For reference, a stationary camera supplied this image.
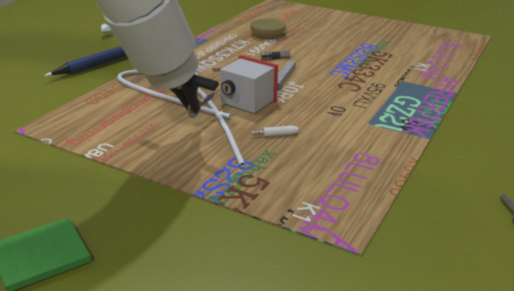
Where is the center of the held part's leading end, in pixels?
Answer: (213, 93)
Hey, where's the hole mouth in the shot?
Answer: (226, 88)
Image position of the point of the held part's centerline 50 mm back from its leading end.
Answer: (189, 112)
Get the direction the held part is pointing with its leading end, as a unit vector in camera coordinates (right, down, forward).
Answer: [0.47, -0.49, 0.74]
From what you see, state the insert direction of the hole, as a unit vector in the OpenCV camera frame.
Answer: [0.56, -0.43, 0.71]
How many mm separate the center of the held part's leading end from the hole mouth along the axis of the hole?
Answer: 20.9 mm
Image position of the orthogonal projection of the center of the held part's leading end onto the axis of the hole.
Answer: (215, 94)
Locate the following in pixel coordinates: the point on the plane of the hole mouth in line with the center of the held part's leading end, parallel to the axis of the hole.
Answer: (224, 87)
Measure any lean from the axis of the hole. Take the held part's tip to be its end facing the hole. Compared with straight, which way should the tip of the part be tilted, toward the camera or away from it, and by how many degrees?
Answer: Toward the camera, 3.5°
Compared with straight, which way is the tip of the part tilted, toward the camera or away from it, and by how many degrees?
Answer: Away from the camera, 3.5°
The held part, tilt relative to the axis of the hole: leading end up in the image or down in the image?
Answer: Up
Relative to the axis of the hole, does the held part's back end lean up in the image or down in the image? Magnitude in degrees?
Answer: Down, 5.3°
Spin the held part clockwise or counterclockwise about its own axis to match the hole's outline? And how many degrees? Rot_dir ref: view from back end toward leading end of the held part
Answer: Unclear from this view: somewhere between 22.0° clockwise and 31.0° counterclockwise. I'd look again from closer, or from another side.
